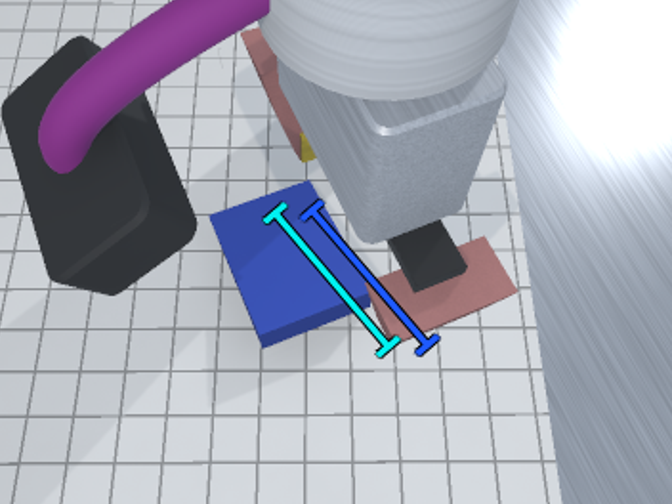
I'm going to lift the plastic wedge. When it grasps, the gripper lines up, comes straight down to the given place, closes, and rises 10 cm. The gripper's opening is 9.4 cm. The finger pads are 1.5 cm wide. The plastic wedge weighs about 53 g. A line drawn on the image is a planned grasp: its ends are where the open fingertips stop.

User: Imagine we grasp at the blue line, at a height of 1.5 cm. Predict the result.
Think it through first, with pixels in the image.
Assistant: Open fingertips: (312, 210) and (427, 345)
Way in: clear.
The fingers overlap it by 0.5 cm from their tips.
They meet a corner or a slope.
That's too steep for friction to hold.
Answer: It slips out of the fingers as they lift.
